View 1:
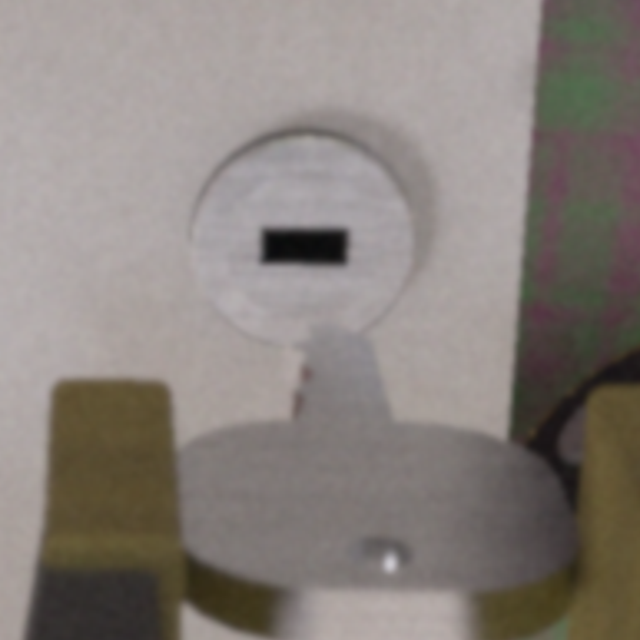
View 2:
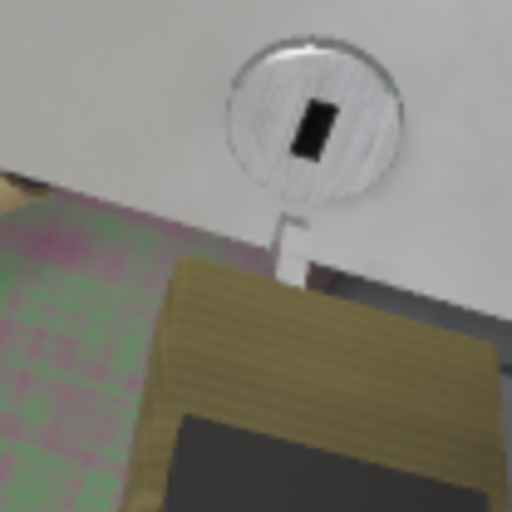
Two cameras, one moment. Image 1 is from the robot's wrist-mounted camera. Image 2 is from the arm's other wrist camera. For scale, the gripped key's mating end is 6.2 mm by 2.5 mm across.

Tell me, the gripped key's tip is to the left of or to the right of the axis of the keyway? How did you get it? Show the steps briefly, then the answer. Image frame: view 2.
Tip at (291, 223), keyway at (313, 130)
Gap along the axis ≈ 16.3 mm
Pushed straight in, it lands at (300, 126)
Its miss has a component of 13.8 px to the left
Scale that way ≈ 10.2 px/mm
Offset = 13.8 / 10.2 = 1.4 mm
Answer: left
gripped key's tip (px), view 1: (322, 339)
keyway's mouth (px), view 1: (304, 246)
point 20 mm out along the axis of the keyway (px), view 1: (327, 340)
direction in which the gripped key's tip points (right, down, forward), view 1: [0.02, -0.33, 0.94]
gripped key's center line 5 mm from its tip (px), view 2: (288, 257)
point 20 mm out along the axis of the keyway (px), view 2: (304, 252)
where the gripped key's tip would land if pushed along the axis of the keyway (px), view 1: (304, 263)
